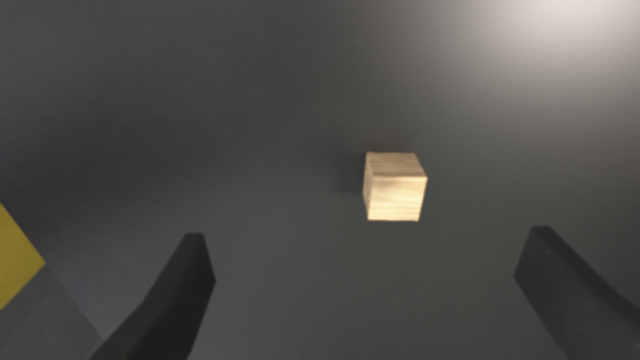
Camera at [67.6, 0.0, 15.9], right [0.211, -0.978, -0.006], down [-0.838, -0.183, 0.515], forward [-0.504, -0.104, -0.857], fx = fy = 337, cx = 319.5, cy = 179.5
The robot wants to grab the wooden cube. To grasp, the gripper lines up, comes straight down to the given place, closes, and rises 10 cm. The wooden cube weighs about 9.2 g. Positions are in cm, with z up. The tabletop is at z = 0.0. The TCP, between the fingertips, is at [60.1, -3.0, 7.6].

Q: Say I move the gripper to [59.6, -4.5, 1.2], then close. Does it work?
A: Yes

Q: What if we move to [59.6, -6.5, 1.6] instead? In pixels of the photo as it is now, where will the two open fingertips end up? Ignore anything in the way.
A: [312, 192] and [518, 187]

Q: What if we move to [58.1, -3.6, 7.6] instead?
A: [222, 301] and [505, 297]

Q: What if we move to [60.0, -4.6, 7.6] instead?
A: [256, 268] and [561, 263]

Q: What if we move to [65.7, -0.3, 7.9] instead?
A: [98, 80] and [542, 67]

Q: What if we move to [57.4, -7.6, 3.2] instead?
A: [325, 250] and [533, 246]

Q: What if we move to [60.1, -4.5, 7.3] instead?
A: [255, 259] and [555, 253]

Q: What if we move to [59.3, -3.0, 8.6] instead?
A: [200, 299] and [522, 294]
